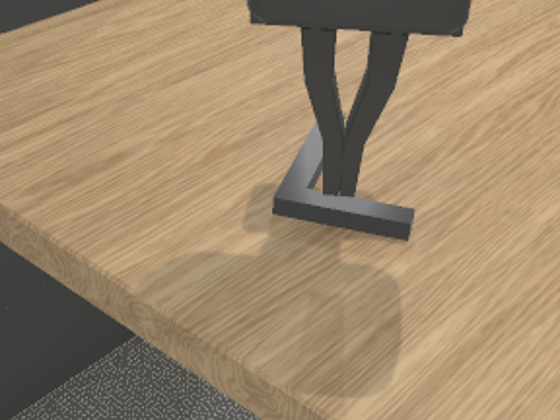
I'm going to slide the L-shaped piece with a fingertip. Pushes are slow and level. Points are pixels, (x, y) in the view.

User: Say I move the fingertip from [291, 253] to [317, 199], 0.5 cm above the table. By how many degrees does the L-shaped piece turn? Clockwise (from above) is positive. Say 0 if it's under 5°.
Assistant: 0
